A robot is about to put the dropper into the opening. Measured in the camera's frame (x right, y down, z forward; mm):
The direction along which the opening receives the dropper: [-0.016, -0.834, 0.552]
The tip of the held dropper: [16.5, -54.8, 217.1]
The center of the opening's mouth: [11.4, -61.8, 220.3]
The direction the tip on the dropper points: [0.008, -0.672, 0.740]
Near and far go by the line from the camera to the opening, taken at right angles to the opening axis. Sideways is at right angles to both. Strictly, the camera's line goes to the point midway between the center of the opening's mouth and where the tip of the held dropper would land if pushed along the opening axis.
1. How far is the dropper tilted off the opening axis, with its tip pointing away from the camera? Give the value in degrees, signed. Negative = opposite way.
14.3
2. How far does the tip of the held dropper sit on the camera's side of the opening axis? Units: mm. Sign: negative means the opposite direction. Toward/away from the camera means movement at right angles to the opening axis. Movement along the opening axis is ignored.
-1.7
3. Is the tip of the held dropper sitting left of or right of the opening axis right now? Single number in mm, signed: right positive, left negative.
4.8
